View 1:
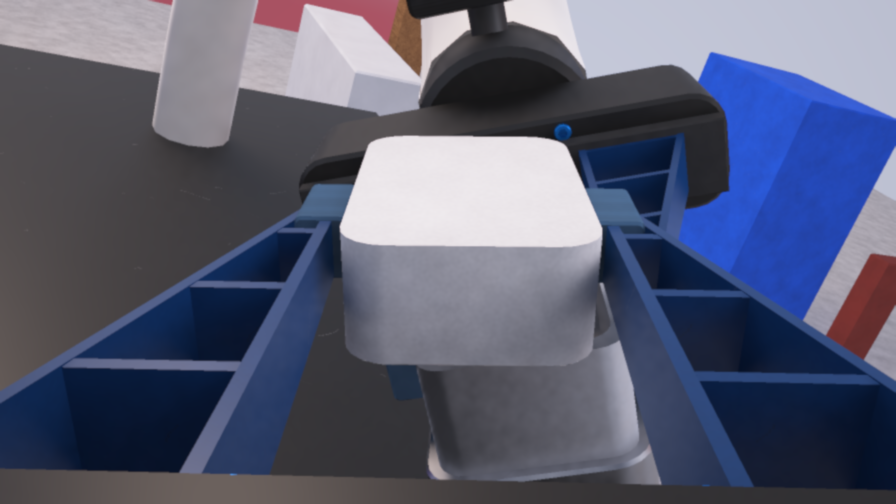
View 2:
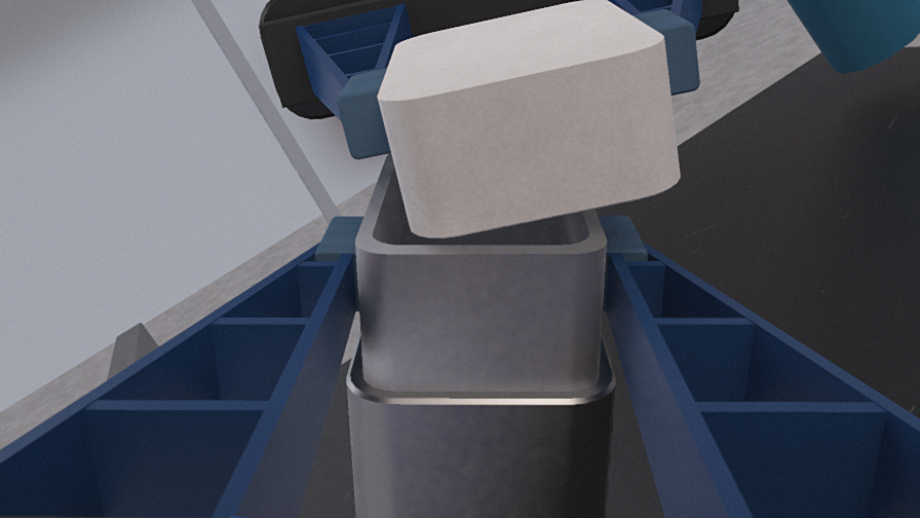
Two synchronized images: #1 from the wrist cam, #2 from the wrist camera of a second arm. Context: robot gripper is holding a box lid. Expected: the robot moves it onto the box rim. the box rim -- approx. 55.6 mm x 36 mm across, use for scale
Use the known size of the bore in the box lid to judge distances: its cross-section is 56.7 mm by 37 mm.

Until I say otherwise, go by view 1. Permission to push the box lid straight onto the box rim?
Not yet. Tilt the box lid's rear end 11° left, pivoting on its leading end. Shift the box lid 8.8 mm right and 4.4 mm away from the camera. Then slide it straight on.
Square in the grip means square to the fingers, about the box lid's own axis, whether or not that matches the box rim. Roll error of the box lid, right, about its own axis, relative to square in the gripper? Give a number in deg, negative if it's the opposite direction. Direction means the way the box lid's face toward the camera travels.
+1
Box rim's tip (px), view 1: (514, 284)
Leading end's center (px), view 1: (467, 283)
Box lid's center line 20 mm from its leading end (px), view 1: (469, 181)
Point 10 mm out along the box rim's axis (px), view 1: (506, 237)
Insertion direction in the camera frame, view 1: [0.19, 0.90, 0.39]
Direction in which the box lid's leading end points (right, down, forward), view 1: [-0.01, 0.92, 0.39]
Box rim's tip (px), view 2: (480, 191)
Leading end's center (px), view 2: (529, 159)
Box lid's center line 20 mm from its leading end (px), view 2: (508, 42)
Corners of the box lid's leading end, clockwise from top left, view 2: (420, 138), (614, 97), (692, 189), (408, 247)
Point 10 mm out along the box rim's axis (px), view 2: (480, 133)
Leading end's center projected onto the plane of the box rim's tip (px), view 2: (529, 182)
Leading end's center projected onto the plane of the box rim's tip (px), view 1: (471, 303)
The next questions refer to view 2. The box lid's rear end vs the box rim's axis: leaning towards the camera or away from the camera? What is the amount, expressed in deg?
Towards, 1°
